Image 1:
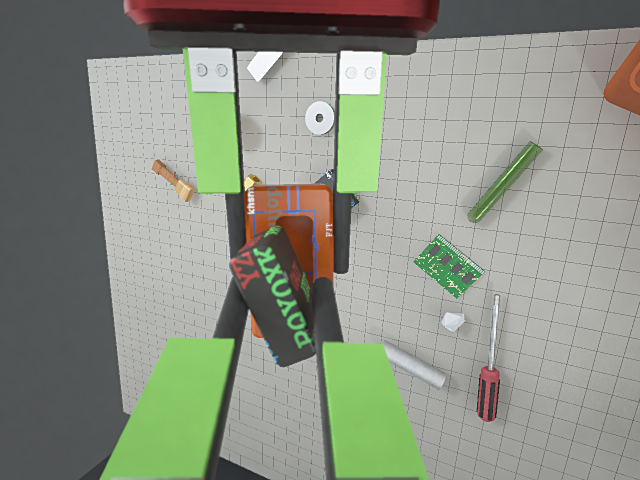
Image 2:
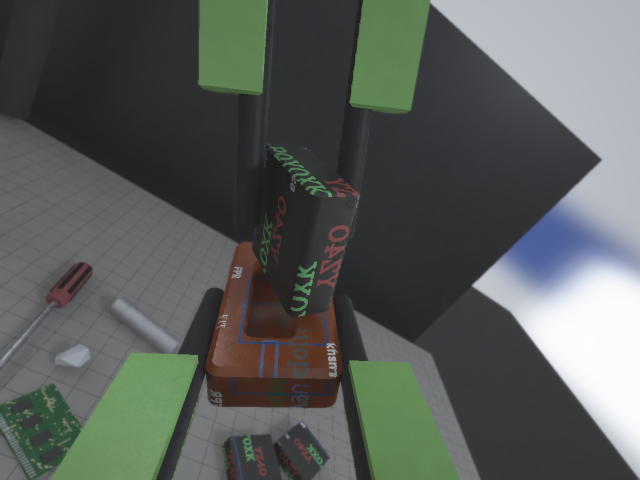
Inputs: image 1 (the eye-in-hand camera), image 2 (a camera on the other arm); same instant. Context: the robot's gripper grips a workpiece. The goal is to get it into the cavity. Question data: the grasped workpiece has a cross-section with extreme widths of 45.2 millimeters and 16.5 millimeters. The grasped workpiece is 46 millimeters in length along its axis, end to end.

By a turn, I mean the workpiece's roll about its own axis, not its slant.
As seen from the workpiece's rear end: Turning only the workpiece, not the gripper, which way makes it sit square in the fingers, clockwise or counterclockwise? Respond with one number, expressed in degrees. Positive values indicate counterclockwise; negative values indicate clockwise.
-27
